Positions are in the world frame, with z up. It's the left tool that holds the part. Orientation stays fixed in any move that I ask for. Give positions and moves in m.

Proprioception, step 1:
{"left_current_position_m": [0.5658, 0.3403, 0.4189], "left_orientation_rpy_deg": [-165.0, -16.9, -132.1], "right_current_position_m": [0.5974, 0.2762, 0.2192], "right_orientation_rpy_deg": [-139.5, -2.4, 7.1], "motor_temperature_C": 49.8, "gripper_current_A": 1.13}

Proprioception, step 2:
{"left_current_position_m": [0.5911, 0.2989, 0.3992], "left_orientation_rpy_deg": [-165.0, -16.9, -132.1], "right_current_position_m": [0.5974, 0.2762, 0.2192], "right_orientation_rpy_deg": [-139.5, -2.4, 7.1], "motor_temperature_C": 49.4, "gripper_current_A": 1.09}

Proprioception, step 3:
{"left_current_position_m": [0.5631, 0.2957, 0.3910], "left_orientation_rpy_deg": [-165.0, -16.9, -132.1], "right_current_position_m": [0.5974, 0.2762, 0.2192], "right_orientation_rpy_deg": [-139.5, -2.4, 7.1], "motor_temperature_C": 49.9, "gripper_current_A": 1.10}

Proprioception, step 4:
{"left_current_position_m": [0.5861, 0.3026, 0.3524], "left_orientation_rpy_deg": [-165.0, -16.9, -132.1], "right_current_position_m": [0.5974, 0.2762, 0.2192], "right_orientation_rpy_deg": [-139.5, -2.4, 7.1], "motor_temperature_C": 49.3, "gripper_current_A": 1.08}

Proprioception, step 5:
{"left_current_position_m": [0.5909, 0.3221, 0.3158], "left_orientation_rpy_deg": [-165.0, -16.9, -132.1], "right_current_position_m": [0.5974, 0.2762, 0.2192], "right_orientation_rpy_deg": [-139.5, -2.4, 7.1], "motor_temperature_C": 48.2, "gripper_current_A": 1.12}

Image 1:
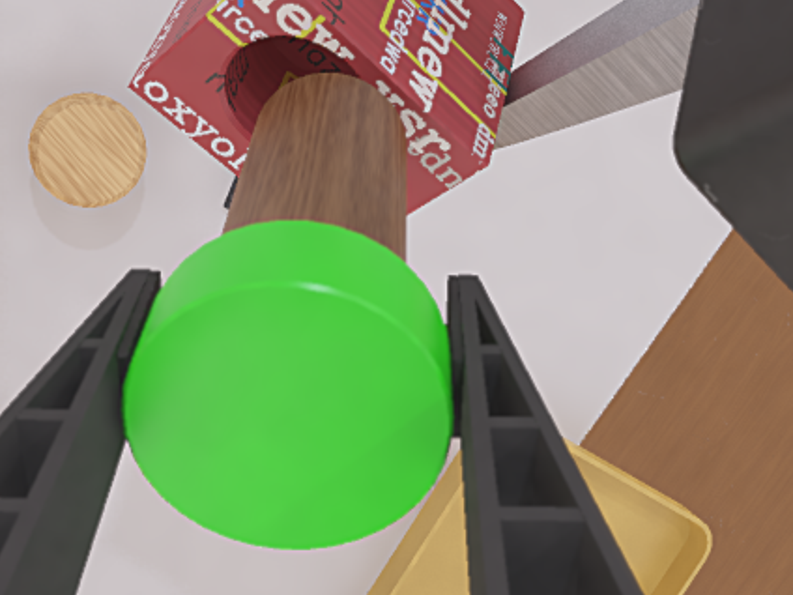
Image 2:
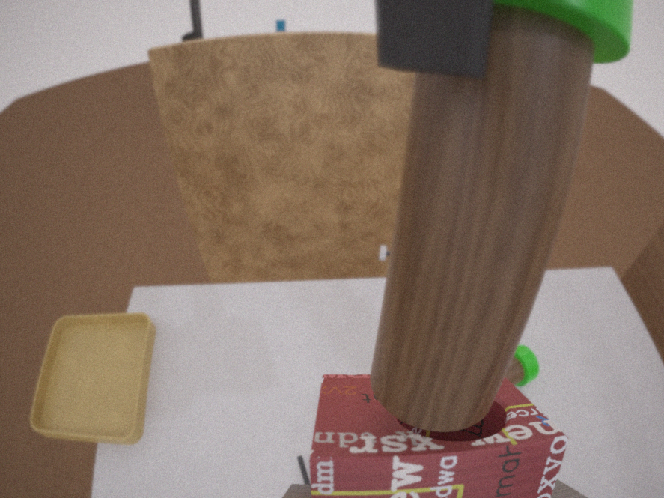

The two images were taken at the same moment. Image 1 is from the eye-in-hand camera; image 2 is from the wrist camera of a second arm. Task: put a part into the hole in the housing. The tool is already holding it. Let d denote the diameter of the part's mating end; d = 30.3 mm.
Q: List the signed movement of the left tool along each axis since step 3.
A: [0.0278, 0.0264, -0.0752]
